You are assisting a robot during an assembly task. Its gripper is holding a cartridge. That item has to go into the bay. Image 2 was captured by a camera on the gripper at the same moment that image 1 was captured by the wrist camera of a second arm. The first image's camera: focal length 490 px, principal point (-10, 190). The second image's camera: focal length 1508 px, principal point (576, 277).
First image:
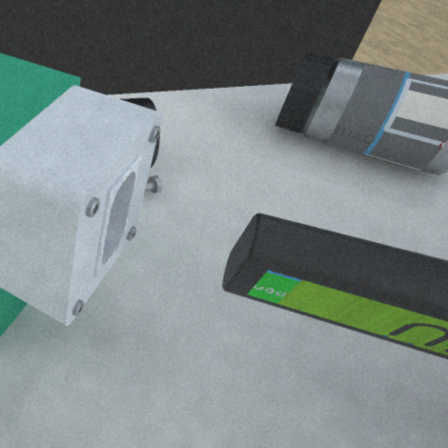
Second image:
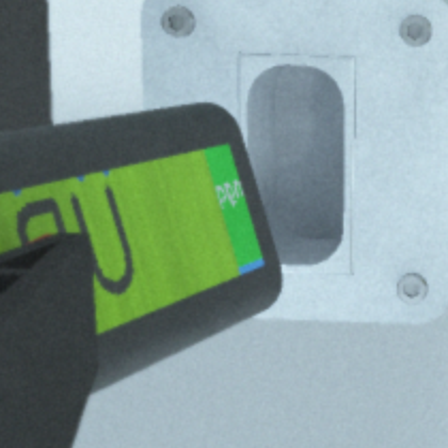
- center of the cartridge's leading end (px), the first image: (238, 253)
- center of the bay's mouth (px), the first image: (118, 220)
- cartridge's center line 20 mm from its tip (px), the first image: (332, 280)
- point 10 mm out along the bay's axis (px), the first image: (154, 235)
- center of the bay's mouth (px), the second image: (295, 166)
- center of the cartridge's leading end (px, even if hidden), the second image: (220, 210)
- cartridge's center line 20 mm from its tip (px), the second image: (142, 235)
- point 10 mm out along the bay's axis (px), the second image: (282, 176)
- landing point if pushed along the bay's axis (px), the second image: (266, 177)
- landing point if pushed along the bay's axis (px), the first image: (126, 206)
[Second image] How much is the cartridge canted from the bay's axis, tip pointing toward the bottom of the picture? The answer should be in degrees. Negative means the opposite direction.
1.3
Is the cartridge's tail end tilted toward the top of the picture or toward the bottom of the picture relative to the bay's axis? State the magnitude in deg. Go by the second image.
1.3 deg up
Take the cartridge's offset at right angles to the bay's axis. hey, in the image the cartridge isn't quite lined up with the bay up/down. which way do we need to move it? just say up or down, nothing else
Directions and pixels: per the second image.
up
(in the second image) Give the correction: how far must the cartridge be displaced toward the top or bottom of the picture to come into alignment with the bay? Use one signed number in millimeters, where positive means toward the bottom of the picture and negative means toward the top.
-1.6 mm
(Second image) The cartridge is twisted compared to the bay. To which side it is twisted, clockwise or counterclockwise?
Counterclockwise
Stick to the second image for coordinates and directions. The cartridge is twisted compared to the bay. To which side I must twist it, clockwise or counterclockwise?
Clockwise
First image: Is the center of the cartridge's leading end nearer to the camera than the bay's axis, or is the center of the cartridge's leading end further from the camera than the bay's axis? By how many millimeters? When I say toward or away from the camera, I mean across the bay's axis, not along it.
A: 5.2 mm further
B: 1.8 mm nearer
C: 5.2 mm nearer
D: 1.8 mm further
D
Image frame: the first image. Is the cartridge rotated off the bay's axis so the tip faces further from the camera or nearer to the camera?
nearer
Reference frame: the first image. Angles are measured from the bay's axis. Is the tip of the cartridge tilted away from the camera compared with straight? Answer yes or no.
no
